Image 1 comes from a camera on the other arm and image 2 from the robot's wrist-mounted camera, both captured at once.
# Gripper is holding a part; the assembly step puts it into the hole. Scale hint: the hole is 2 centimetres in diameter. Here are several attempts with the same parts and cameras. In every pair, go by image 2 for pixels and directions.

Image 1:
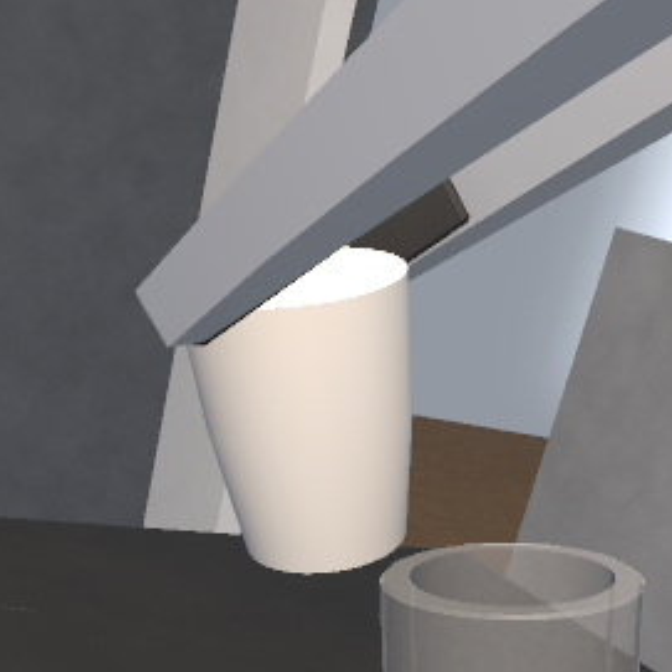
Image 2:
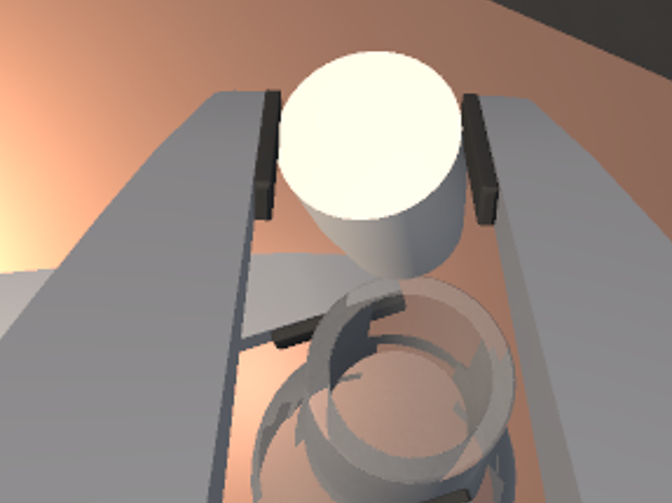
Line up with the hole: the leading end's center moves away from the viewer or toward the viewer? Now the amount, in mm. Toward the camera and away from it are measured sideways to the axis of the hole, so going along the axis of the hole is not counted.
18.1 mm toward
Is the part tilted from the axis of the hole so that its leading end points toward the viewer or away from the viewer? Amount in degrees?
3 deg away
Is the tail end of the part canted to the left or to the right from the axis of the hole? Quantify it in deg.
12 deg left

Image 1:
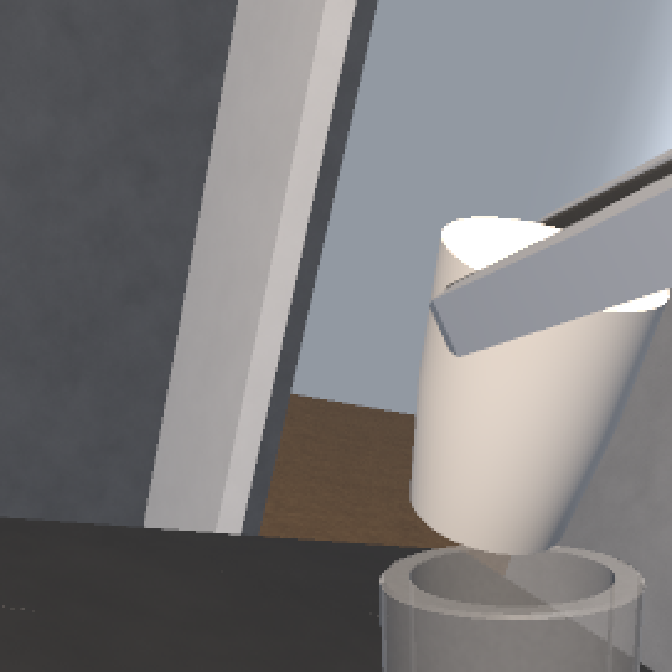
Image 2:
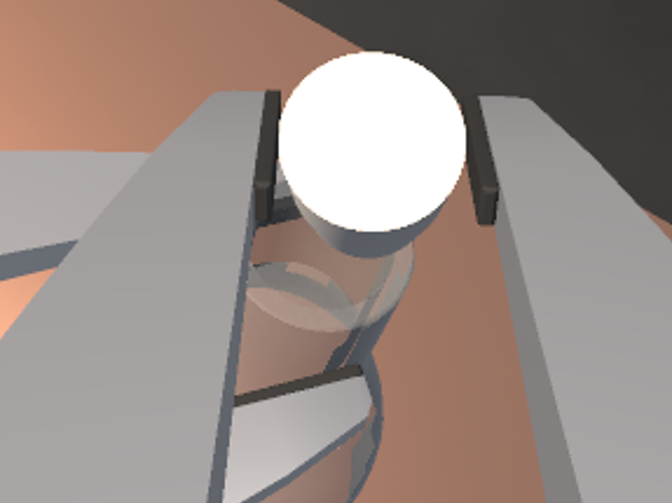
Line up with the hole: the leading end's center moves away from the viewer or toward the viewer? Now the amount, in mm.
5.5 mm toward
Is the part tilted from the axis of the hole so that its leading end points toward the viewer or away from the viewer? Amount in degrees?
20 deg away
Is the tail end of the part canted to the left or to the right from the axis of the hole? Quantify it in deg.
5 deg left
